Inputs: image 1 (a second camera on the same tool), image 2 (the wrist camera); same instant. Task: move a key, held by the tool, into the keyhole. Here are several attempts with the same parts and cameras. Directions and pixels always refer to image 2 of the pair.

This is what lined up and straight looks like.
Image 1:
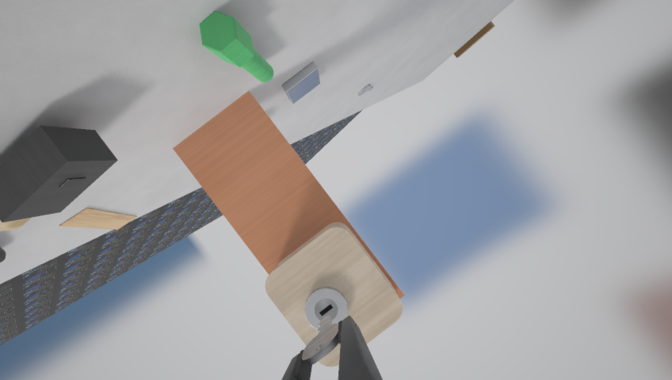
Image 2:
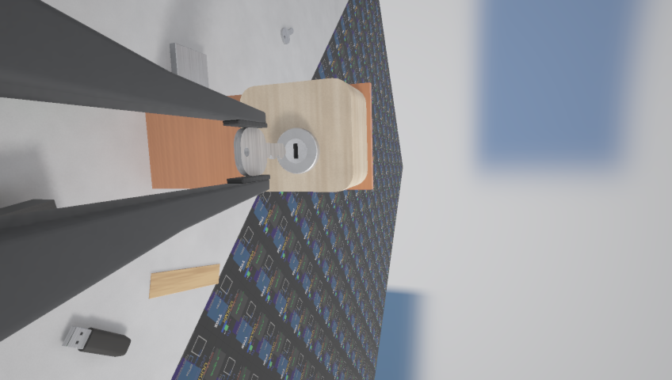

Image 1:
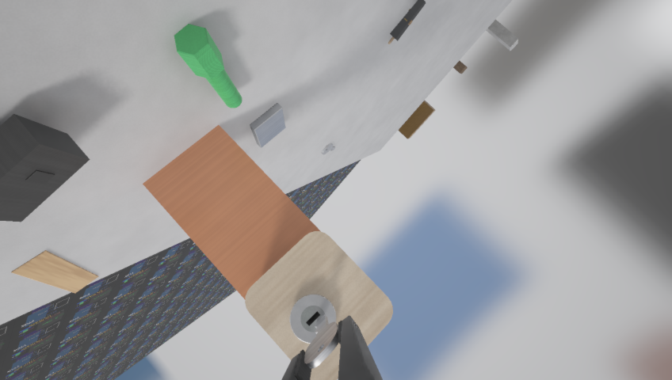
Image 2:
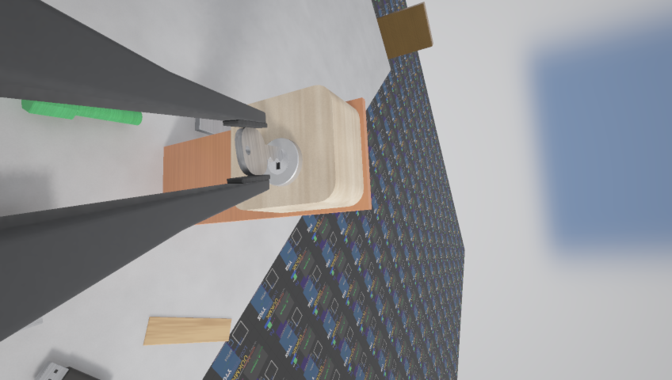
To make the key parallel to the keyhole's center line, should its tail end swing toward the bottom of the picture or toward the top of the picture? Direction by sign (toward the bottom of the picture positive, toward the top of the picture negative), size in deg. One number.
-5
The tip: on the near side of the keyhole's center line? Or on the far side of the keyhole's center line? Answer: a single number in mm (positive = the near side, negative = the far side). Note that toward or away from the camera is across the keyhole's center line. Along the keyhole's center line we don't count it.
1.9
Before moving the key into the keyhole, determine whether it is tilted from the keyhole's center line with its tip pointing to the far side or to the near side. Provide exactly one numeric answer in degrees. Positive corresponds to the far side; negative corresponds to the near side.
15
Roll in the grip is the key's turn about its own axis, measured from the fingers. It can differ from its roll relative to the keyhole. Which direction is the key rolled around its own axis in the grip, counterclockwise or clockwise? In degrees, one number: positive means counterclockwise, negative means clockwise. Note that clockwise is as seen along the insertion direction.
7
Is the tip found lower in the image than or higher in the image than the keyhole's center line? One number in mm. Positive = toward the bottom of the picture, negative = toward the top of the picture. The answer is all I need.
-3.7
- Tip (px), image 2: [281, 155]
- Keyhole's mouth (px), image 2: [278, 161]
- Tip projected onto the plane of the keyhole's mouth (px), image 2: [282, 155]
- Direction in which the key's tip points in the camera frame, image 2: [0.26, -0.05, 0.96]
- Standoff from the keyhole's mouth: 1.1 mm

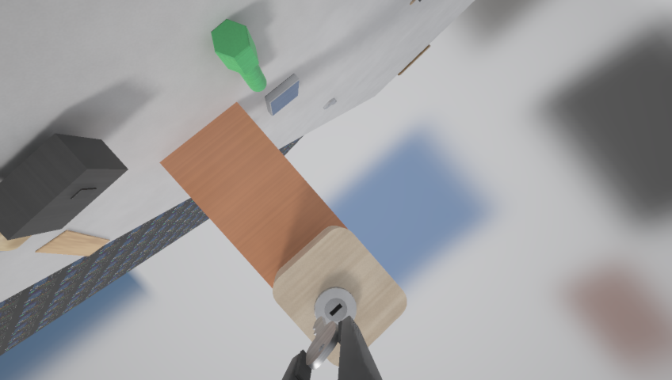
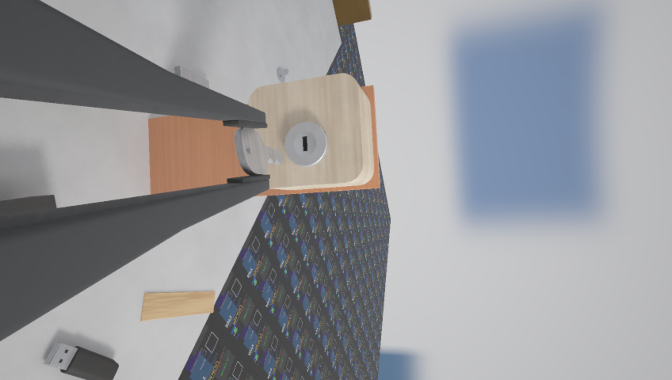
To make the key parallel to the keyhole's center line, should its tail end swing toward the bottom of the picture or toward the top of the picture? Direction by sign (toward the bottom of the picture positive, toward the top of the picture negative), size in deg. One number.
-1
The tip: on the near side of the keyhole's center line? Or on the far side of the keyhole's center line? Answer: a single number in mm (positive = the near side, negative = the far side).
-2.8
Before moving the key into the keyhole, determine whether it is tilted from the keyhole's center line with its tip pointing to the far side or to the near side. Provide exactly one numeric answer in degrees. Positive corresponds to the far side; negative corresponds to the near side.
2
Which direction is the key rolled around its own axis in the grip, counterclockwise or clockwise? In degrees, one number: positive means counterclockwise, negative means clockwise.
12
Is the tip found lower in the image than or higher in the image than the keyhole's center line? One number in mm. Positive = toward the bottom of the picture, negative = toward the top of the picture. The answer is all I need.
12.1
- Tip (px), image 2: [281, 158]
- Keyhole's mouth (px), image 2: [305, 143]
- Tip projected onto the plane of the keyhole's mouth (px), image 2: [294, 162]
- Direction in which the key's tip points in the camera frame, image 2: [0.25, 0.00, 0.97]
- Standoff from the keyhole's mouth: 17.3 mm

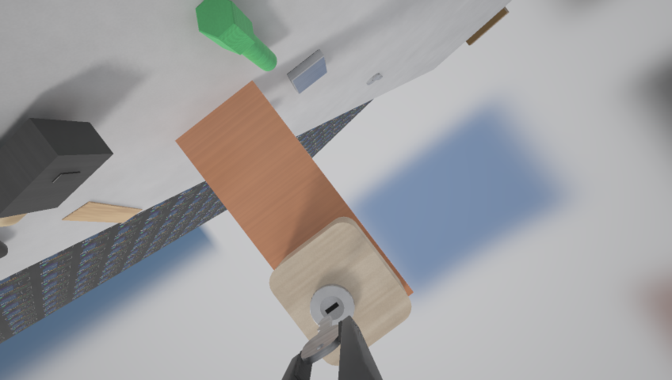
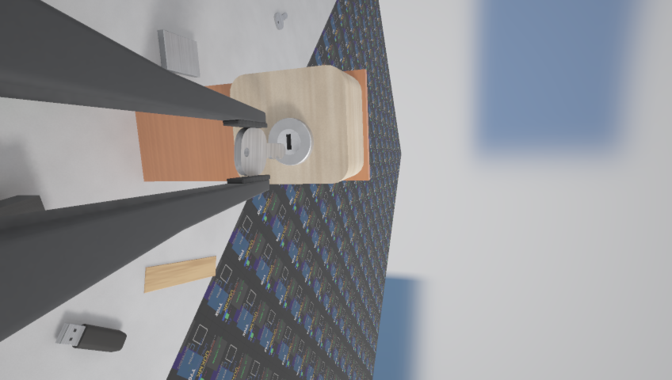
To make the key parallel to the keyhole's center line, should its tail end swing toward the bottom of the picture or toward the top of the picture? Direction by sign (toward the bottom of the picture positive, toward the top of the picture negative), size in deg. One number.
2
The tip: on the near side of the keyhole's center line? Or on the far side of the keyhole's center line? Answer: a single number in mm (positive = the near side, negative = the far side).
0.4
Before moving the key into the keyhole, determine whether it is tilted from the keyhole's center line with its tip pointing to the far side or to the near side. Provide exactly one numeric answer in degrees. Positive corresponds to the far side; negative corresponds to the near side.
0
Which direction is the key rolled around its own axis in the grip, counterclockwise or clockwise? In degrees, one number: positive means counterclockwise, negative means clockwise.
-6
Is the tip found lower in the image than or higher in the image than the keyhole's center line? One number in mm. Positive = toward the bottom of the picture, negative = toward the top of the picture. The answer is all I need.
4.8
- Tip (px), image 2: [283, 151]
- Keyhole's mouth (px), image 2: [288, 141]
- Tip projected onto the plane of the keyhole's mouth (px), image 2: [290, 150]
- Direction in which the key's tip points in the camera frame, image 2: [0.31, -0.12, 0.94]
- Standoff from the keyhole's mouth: 7.9 mm

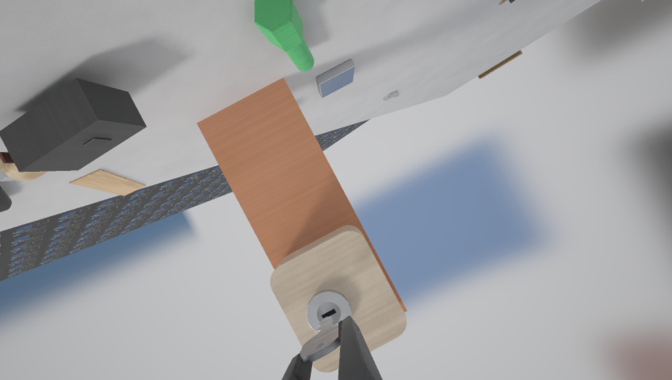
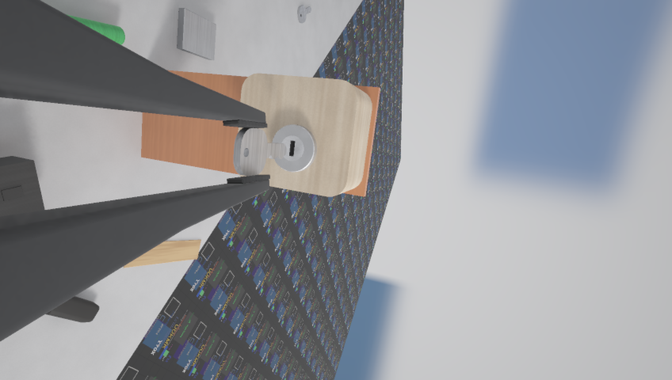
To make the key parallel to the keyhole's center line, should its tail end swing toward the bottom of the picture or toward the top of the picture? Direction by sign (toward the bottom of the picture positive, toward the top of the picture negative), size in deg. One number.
0
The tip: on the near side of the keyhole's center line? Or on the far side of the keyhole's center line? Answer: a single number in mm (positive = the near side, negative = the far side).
-0.5
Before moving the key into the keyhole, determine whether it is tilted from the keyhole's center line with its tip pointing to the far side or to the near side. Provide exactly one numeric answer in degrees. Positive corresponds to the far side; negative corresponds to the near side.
-1
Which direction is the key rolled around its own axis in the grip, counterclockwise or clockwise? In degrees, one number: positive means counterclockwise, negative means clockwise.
-9
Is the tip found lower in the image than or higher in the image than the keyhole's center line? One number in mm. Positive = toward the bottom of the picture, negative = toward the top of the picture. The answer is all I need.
1.4
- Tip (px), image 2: [284, 151]
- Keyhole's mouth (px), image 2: [292, 148]
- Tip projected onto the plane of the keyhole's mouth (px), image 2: [291, 150]
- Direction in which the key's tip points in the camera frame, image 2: [0.33, -0.12, 0.94]
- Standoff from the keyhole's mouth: 7.9 mm
